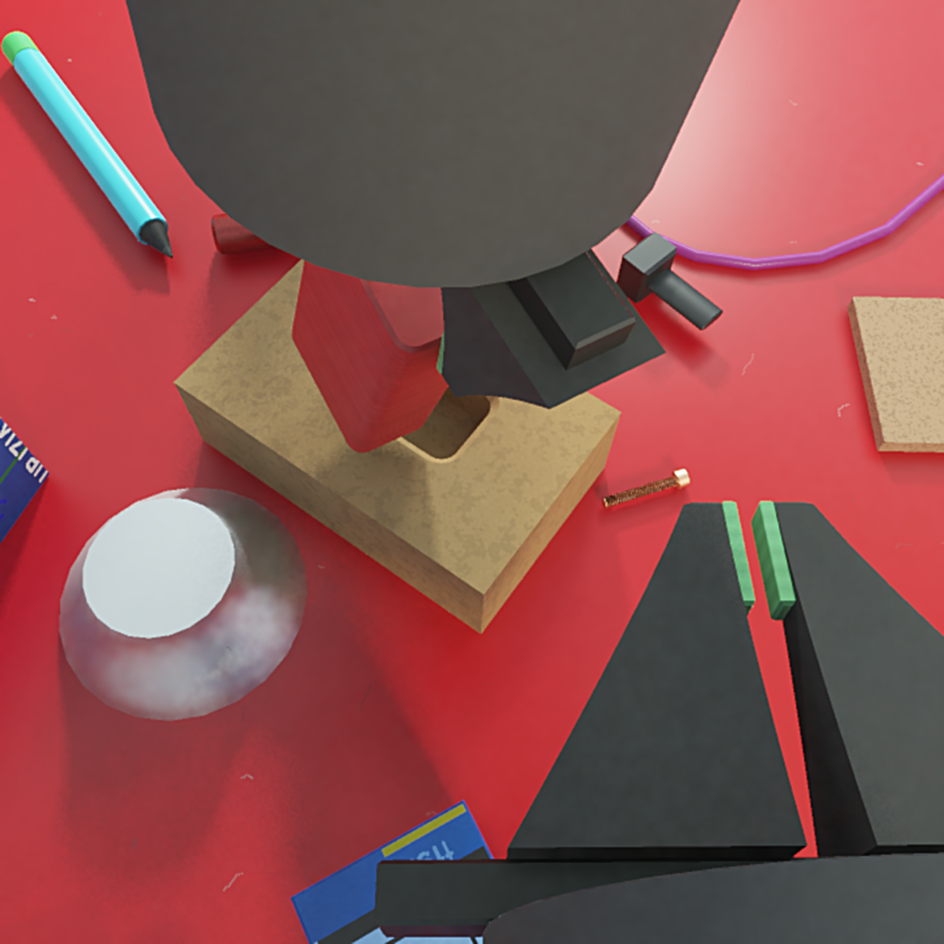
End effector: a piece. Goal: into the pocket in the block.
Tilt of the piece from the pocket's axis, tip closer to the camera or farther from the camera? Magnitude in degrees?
Farther, 13°
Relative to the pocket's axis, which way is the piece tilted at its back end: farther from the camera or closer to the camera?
Closer
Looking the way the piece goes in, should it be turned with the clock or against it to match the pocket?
Against it
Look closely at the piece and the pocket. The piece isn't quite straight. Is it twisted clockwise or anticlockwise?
clockwise
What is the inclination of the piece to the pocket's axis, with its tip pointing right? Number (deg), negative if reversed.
-12
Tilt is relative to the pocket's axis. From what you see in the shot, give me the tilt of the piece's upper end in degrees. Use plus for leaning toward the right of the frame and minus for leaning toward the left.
12°
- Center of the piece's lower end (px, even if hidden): (358, 376)
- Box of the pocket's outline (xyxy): [326, 326, 498, 462]
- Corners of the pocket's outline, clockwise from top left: (381, 326), (498, 398), (445, 462), (326, 384)
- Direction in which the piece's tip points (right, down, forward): [-0.26, 0.26, 0.93]
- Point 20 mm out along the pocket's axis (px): (407, 342)
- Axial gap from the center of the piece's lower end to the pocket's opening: 9.1 mm
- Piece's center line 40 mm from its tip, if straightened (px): (337, 259)
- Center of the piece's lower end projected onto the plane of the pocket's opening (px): (362, 398)
